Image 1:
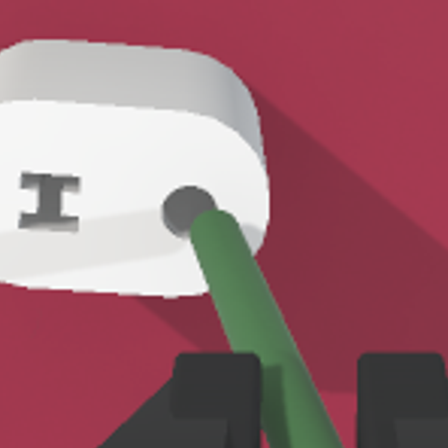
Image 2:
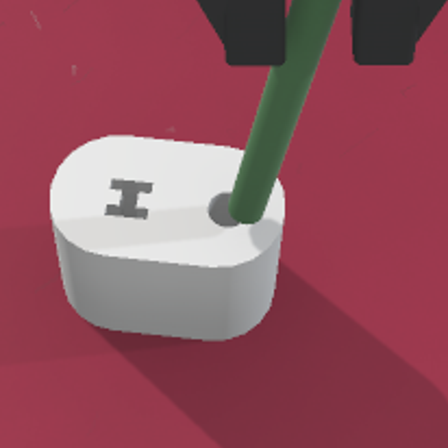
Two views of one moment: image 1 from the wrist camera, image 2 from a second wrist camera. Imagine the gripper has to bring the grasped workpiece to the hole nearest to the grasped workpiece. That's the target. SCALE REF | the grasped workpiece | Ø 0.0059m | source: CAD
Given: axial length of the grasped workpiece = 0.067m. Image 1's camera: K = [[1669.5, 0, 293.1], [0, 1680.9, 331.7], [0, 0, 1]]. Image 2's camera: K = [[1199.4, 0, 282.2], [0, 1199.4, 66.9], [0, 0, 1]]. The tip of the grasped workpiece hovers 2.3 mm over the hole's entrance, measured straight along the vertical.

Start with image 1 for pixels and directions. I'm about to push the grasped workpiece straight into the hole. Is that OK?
No. Swing the grasped workpiece's rear end 7 deg left, pivoting on its tip. Move the grasped workpiece 2.7 mm left and 1.5 mm to the near side. Then guide it straight in.
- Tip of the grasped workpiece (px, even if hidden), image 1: [213, 231]
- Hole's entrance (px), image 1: [189, 212]
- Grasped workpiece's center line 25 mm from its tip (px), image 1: [249, 315]
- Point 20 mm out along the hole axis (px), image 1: [191, 277]
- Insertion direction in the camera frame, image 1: [-0.06, -0.40, 0.91]
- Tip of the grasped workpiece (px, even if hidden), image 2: [245, 210]
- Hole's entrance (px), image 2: [228, 209]
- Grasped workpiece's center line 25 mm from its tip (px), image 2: [274, 124]
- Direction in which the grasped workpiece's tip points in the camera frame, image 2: [-0.19, 0.58, 0.79]
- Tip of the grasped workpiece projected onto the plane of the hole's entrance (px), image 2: [244, 217]
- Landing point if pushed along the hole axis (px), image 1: [213, 224]
